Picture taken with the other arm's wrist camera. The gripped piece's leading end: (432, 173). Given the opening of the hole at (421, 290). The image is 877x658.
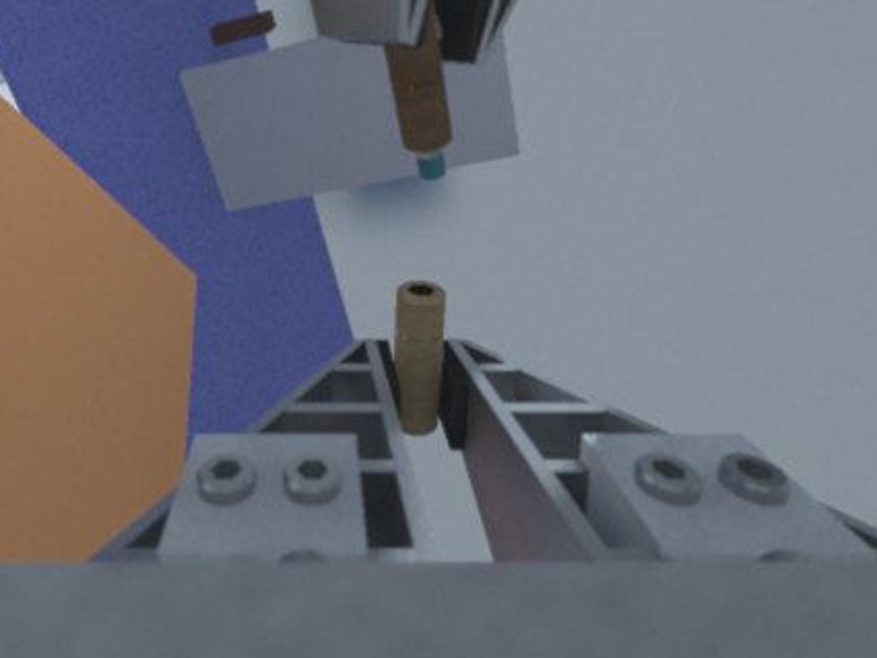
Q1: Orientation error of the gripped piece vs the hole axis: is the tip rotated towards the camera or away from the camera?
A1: Away

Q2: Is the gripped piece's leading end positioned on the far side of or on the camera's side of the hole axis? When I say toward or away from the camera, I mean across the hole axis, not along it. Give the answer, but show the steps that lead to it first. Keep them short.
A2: Tip at (432, 173), hole at (421, 290)
Gap along the axis ≈ 19.8 mm
Pushed straight in, it lands at (425, 300)
Its miss has a component of 10.2 px towards the camera
Scale that way ≈ 2.99 px/mm
Offset = 10.2 / 2.99 = 3.4 mm
=> Camera's side

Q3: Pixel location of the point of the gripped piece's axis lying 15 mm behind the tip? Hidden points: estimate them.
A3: (416, 76)

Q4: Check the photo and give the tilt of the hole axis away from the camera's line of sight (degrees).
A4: 64°

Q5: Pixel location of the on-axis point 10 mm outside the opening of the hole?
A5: (424, 229)
